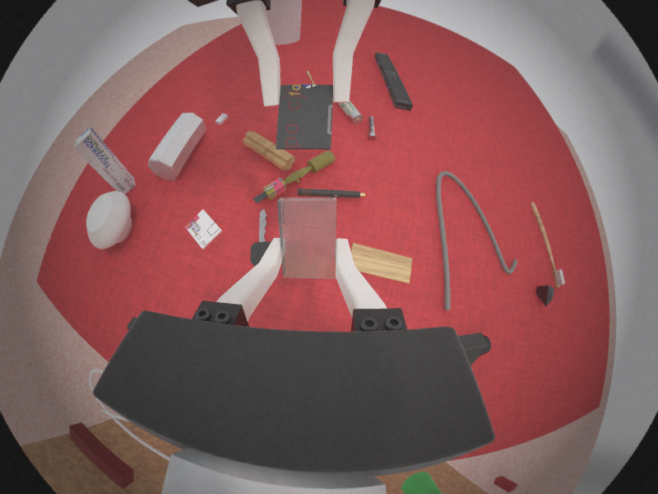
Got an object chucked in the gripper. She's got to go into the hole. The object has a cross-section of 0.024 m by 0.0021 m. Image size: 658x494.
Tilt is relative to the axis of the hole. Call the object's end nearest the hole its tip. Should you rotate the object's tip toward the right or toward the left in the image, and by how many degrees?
Toward the right, 3°
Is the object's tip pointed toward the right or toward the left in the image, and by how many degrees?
Toward the left, 3°
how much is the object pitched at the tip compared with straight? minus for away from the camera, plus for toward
+12°
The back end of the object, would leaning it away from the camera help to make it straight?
No
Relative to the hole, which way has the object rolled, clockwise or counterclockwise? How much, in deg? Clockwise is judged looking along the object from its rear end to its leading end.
counterclockwise, 2°
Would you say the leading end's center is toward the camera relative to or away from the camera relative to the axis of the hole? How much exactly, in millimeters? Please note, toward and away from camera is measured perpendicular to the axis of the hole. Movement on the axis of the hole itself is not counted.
Hard to tell from this view: somewhere between 15.0 mm toward and 5.0 mm toward. I'd look again from closer, or from another side.
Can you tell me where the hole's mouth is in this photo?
[307, 198]
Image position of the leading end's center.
[303, 148]
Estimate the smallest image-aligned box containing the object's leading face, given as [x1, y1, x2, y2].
[275, 148, 331, 149]
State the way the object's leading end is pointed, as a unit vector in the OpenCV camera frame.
[-0.03, 0.98, 0.20]
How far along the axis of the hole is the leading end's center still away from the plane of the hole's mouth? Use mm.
24.1 mm
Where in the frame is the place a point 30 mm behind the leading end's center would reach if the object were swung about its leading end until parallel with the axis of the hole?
[303, 83]
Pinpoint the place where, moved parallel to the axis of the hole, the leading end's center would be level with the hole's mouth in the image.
[304, 202]
